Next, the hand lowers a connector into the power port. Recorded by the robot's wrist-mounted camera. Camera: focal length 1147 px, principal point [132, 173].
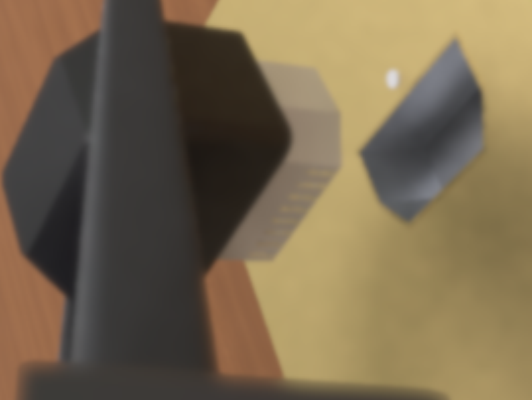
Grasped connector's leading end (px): [288, 176]
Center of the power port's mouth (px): [423, 142]
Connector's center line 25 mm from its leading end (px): [78, 160]
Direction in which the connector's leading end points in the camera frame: [0.88, 0.06, 0.47]
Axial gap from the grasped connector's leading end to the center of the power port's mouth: 15.6 mm
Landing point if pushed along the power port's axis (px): [408, 167]

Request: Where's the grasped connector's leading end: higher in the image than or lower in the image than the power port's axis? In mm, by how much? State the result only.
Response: Lower, 2.7 mm

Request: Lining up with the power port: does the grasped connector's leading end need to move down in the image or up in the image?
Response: Up

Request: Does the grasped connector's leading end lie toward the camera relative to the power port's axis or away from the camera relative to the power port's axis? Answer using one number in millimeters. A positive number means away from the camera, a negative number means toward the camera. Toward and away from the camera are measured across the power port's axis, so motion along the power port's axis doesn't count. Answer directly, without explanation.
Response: 3.1

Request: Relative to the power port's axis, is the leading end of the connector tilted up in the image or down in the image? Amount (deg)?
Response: Down, 7 deg

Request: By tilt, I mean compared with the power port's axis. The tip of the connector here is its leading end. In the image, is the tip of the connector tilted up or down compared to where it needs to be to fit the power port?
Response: down

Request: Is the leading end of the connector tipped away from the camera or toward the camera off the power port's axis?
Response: Away

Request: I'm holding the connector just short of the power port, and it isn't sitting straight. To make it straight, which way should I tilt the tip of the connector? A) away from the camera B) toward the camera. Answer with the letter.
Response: B

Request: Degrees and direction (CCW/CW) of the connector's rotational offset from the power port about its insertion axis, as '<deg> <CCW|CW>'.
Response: 11 CCW

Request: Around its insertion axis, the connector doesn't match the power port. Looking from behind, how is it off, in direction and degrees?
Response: Counter-clockwise by 11°
